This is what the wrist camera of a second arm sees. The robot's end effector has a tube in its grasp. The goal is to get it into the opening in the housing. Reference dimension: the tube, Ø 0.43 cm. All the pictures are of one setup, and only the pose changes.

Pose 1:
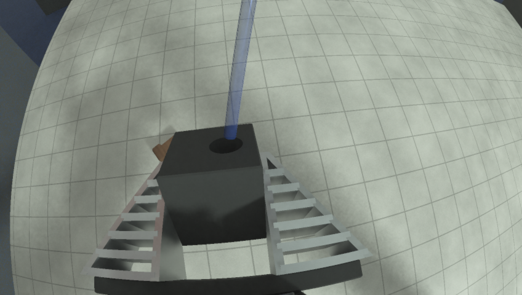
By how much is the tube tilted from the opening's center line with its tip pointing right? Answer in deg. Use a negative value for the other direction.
-12.0

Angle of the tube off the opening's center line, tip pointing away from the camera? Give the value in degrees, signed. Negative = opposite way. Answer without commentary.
5.8

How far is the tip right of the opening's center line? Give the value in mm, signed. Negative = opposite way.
1.7

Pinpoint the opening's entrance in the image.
(225, 144)

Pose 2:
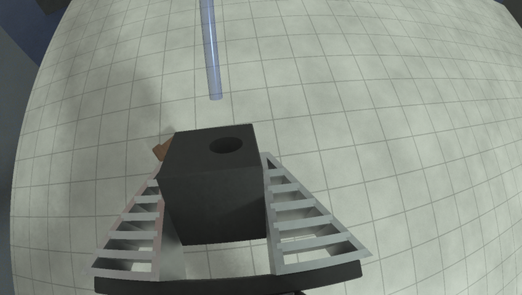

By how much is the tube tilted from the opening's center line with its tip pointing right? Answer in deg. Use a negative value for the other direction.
-0.3

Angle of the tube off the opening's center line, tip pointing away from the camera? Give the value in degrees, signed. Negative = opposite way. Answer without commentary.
0.0

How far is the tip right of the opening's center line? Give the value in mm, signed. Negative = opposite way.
-1.1

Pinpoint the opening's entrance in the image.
(225, 144)

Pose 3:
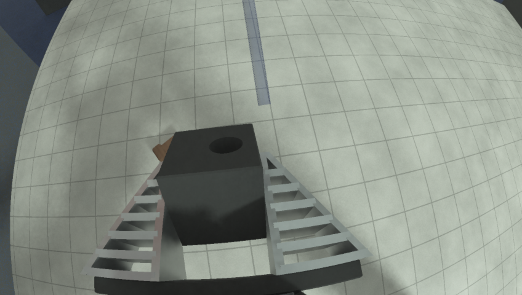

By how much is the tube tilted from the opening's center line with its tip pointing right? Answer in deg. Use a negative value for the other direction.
3.6

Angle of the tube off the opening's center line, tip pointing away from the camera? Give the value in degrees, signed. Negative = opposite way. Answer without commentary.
-20.2

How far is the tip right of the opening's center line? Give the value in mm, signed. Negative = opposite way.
14.3

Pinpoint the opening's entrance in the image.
(225, 144)

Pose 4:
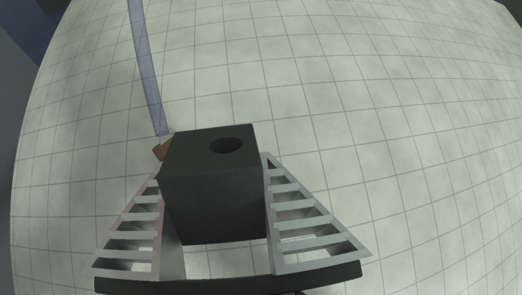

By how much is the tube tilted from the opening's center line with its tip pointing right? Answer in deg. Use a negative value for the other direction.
2.9

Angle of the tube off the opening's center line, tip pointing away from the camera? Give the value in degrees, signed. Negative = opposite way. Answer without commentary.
-7.9

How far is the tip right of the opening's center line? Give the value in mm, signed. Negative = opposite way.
-19.1

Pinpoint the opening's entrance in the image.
(225, 144)

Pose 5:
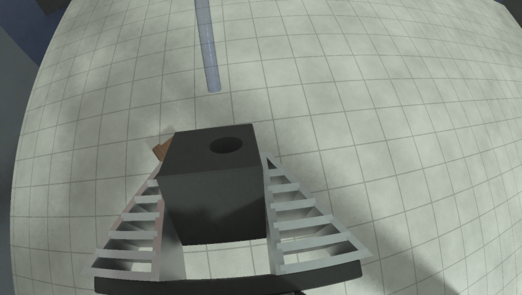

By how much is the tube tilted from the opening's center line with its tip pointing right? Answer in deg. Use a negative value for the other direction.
2.2

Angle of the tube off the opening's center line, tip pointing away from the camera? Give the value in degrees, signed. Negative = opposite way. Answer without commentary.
1.0

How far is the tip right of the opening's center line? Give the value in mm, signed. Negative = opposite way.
-1.2

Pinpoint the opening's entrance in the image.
(225, 144)

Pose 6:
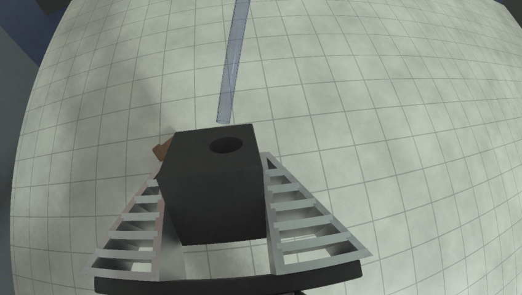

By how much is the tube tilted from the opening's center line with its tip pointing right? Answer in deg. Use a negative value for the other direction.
-14.8

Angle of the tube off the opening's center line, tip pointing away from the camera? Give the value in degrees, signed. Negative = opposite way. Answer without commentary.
-7.7

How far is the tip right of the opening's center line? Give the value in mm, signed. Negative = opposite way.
0.1

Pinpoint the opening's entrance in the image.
(225, 144)

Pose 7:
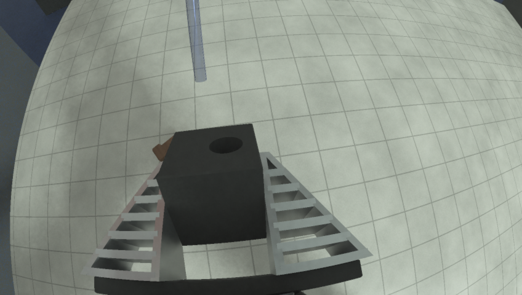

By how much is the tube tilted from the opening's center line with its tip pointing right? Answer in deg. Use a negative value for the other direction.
-0.4

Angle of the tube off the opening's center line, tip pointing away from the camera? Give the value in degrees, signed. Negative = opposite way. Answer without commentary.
5.5

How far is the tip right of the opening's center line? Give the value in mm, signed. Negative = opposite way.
-5.4

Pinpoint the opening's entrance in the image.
(225, 144)

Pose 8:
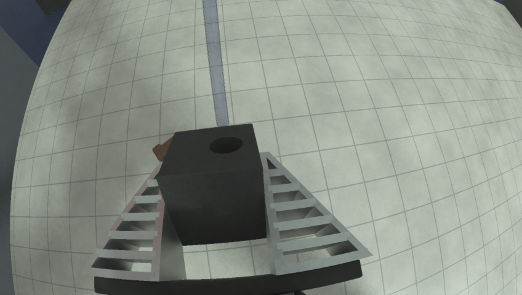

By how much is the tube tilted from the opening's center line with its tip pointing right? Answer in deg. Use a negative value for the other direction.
0.0

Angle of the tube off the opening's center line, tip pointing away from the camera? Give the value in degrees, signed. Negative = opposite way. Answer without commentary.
0.0

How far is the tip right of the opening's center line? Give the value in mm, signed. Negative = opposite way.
0.0

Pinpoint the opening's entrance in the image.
(225, 144)
